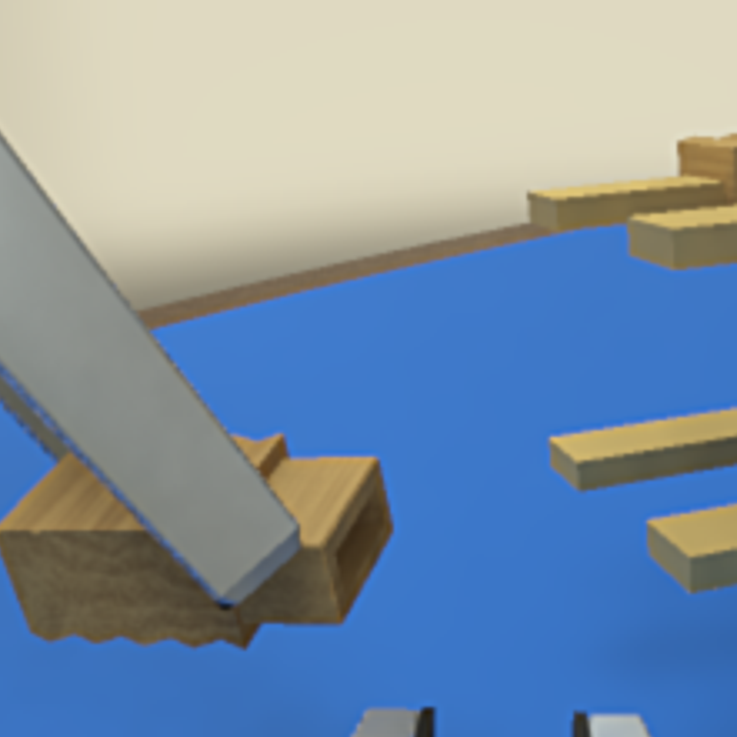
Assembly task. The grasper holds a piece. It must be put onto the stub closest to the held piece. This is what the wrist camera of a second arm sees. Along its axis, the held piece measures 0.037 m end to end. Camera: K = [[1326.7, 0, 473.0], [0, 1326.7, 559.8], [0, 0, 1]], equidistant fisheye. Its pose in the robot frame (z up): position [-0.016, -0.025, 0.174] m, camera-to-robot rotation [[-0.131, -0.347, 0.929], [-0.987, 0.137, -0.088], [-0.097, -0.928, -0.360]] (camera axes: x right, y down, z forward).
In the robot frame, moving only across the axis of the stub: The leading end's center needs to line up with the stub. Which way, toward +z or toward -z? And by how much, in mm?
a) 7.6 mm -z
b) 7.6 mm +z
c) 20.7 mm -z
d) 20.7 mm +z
a

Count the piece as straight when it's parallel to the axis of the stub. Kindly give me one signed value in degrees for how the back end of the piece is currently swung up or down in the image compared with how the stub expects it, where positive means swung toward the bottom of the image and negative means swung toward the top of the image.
-10°

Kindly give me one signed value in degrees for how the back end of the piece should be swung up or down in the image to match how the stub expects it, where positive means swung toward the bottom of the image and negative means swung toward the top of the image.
+10°

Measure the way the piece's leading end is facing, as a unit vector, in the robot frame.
[-0.39, -0.92, 0.00]

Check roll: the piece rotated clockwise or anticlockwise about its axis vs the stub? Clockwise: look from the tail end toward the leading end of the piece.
clockwise

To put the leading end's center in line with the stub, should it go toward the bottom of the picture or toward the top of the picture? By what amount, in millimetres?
7.4 mm down

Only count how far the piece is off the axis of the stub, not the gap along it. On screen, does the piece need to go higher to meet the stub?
No

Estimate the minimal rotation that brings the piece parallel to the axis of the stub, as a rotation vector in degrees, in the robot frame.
[0, 0, 30]

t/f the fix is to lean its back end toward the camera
true

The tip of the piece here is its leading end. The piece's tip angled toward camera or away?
toward

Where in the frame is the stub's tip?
(668, 556)

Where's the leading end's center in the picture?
(361, 538)

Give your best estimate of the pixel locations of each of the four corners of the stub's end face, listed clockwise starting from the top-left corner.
(646, 520), (689, 557), (691, 594), (648, 554)

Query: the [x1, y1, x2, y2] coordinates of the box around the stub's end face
[646, 520, 691, 594]

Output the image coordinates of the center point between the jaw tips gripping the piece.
(247, 581)

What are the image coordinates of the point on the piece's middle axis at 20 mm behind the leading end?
(185, 538)

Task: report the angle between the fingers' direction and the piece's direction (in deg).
54

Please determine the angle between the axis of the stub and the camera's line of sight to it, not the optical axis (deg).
71

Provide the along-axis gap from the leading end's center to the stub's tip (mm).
32.0

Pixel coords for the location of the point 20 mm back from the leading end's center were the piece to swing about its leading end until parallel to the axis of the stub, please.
(163, 573)

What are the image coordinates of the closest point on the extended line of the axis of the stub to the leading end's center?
(372, 611)

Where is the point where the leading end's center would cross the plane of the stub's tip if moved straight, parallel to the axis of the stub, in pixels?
(661, 485)
